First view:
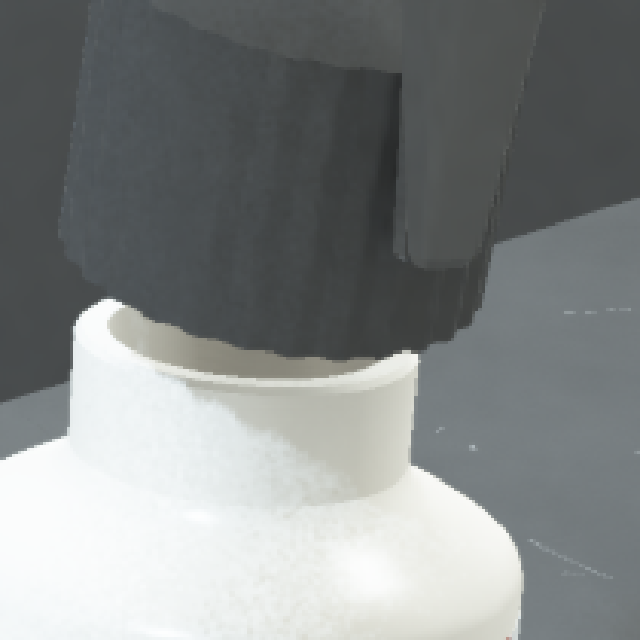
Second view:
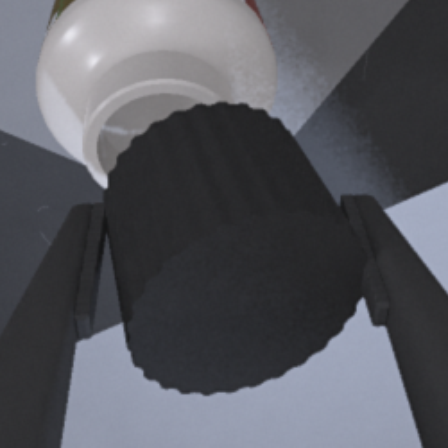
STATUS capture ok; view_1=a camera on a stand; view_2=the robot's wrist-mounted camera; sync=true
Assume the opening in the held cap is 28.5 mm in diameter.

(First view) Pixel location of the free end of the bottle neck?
(248, 334)

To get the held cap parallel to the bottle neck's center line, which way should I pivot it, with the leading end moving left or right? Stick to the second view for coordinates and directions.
right

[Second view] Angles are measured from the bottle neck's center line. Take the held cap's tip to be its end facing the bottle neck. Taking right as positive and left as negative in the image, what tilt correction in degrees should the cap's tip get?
10°

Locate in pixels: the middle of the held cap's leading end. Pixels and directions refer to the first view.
(272, 261)

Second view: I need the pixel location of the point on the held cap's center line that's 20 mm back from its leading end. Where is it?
(244, 286)

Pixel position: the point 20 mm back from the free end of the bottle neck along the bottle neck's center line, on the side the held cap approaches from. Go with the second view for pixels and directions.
(168, 237)

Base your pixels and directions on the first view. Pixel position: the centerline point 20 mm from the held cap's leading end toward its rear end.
(313, 26)

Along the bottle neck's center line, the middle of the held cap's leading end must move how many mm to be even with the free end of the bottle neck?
8.3 mm

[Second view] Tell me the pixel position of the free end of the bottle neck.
(163, 147)

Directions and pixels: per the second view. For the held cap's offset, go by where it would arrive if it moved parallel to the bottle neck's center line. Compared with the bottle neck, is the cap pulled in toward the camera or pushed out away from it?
Pushed out

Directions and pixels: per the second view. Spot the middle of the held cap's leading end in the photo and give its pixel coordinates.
(205, 187)

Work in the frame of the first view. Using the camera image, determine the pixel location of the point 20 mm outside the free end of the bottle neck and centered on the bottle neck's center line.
(265, 93)

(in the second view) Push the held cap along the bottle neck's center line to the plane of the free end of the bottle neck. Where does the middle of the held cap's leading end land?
(200, 154)

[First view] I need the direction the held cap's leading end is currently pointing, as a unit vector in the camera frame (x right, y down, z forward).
[-0.24, 0.84, 0.48]

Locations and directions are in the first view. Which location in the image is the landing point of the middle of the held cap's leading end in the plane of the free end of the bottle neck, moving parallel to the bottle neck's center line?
(265, 361)

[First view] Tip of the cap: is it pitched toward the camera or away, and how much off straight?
Away, 8°

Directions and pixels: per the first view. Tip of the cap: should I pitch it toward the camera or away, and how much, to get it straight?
Toward, 8°
